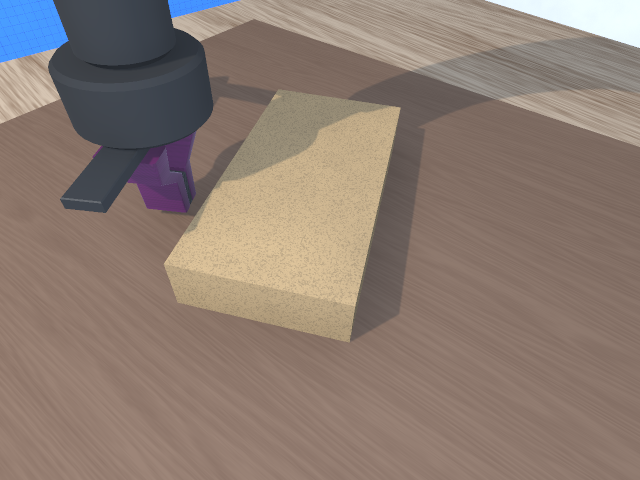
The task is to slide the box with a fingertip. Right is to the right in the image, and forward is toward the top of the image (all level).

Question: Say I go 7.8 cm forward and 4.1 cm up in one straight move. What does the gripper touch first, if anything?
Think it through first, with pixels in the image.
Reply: Path of the gripper's tip: (171, 200) to (187, 71)
Height above the table: 0.7 cm to 4.8 cm
Nothing is in the way.
Answer: Nothing
